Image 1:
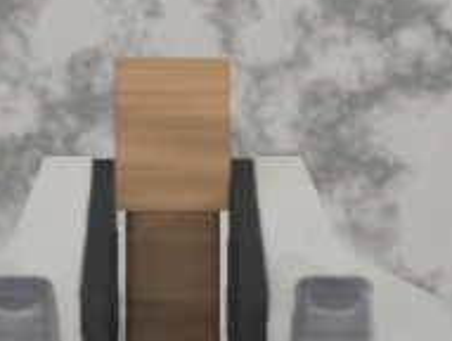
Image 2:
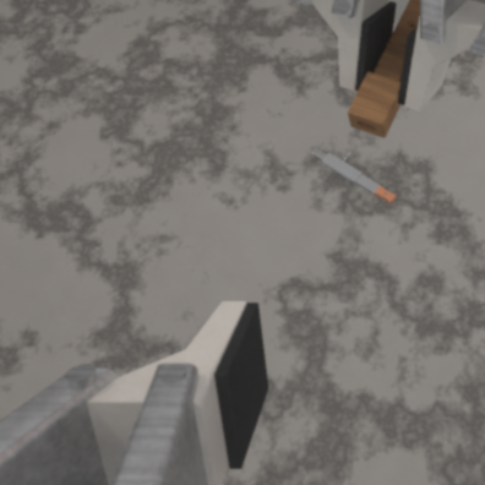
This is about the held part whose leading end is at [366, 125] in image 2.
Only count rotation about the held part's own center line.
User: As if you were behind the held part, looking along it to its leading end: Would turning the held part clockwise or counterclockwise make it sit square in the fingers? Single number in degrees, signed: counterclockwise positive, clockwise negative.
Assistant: -1.9
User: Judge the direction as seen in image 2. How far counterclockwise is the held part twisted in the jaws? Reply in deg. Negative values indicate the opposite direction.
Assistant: -1.9
